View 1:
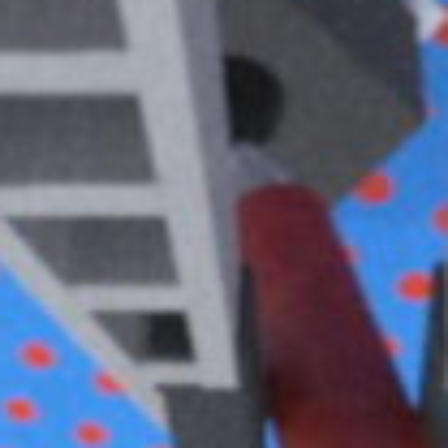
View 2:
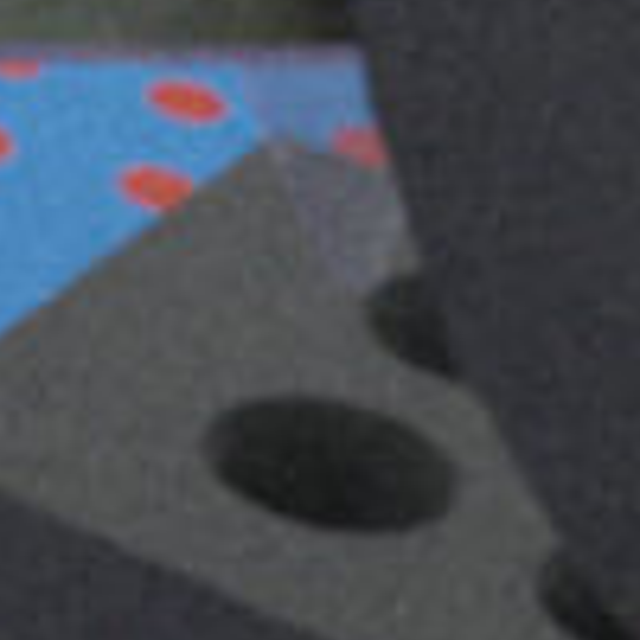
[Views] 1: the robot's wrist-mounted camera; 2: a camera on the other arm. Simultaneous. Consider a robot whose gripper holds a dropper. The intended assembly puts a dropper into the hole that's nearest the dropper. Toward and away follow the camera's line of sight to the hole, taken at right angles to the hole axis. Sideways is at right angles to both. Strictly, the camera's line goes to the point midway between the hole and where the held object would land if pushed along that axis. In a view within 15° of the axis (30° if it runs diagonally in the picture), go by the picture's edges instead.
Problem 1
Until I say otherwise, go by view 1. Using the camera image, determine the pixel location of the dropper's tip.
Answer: x=241, y=151
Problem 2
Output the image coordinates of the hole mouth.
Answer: x=234, y=105
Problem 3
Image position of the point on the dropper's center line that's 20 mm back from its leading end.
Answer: x=279, y=251
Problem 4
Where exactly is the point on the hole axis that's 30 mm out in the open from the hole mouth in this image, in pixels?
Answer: x=218, y=246
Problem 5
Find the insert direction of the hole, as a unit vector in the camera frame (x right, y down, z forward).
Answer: [0.03, -0.74, 0.67]
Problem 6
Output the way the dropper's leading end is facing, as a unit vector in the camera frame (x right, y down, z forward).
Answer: [-0.23, -0.74, 0.64]
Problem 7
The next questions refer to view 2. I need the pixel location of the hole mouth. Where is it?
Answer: x=329, y=463
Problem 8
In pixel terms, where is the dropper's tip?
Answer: x=355, y=280
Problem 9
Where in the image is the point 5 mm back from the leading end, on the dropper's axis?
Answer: x=351, y=198
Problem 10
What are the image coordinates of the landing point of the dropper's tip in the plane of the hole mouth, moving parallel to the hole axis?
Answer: x=303, y=470
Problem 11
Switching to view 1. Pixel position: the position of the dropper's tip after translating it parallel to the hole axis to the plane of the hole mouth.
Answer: x=247, y=99
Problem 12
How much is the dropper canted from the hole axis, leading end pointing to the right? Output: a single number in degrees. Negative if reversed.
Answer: -15
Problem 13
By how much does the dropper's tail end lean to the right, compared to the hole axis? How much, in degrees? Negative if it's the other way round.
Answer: +15
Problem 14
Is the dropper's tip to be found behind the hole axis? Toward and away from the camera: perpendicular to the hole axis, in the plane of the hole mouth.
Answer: no
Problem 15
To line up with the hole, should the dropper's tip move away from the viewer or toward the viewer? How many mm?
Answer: away, 1.0 mm
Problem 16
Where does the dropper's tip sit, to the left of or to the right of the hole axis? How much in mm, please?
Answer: right, 1.5 mm
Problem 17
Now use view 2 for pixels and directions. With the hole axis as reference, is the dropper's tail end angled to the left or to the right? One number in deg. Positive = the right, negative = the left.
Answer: -14
